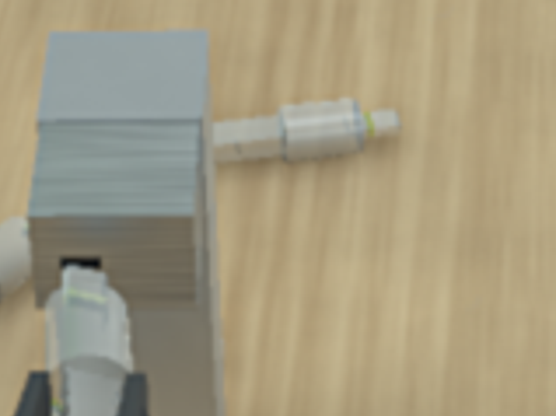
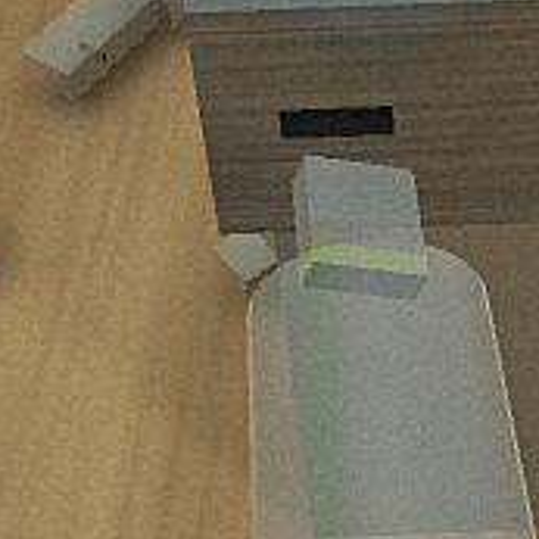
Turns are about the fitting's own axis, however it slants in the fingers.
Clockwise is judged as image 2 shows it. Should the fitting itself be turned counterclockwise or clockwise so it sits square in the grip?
Counterclockwise
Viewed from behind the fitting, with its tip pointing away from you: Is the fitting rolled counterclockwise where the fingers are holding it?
No
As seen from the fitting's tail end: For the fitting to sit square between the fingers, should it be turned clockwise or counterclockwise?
Counterclockwise
